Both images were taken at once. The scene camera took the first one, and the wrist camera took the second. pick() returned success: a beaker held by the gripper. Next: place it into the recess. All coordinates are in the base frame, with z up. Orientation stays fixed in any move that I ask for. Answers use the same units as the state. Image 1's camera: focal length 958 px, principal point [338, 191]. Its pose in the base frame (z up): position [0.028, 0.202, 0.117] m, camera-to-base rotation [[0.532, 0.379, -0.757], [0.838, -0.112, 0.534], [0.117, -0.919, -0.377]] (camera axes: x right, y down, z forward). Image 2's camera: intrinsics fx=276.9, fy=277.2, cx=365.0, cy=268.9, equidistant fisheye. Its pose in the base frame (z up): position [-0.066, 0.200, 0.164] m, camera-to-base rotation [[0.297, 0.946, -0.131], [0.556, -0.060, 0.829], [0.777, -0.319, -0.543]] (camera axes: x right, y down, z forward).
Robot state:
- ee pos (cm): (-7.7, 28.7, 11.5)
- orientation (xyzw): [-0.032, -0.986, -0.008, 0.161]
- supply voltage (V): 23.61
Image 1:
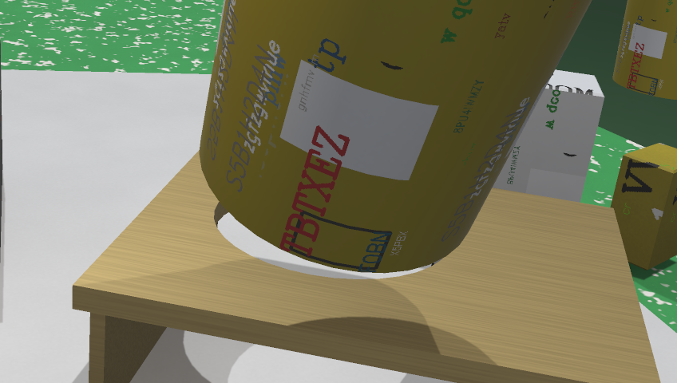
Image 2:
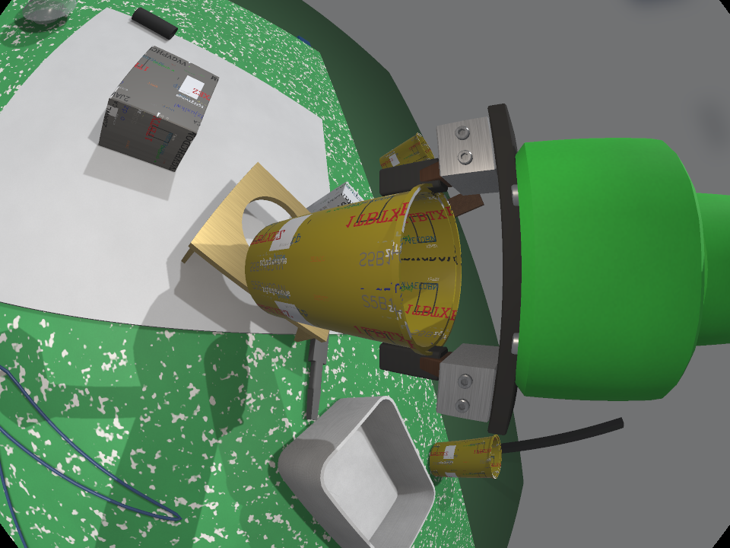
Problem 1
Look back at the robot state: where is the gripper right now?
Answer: (-7.7, 28.7, 11.5)
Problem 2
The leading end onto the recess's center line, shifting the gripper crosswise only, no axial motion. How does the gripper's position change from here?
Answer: (-3.5, 2.4, 0.0)
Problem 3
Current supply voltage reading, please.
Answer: 23.61 V
